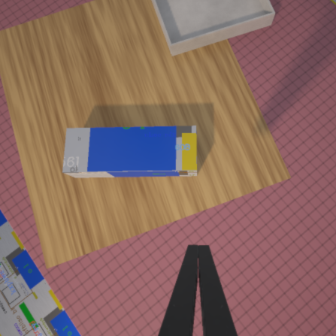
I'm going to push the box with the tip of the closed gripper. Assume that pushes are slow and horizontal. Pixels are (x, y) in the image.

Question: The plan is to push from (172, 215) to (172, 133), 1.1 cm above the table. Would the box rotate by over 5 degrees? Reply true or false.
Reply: true
